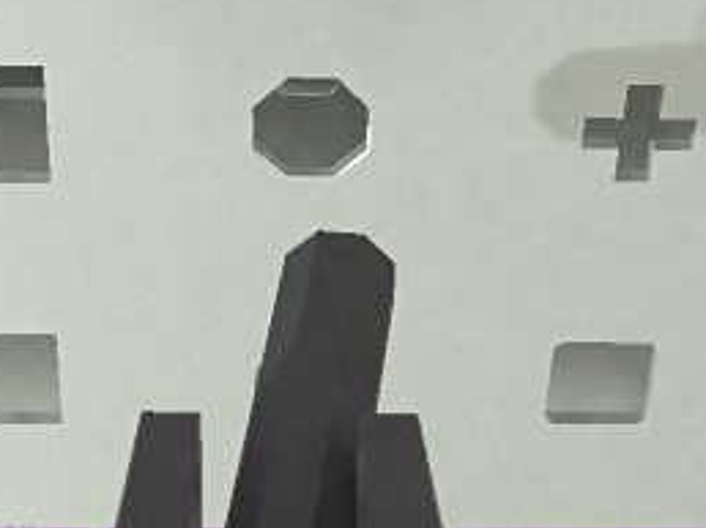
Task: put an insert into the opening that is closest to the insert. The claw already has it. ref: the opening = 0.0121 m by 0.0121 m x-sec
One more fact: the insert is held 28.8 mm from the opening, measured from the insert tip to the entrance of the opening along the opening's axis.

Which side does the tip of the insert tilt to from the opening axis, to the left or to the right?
Right
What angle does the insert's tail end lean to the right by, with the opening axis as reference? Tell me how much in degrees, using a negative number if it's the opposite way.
-8
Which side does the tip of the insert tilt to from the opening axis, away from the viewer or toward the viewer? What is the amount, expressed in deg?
1° away
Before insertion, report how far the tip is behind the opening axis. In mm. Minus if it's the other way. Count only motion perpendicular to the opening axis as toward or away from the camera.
-1.8
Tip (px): [340, 277]
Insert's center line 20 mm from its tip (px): [315, 410]
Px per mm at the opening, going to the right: 9.5
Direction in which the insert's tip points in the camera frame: [0.11, -0.67, 0.73]
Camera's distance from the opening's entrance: 23.2 cm
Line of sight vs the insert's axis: 36°
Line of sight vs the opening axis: 32°
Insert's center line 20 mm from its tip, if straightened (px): [347, 412]
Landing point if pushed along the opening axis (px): [330, 114]
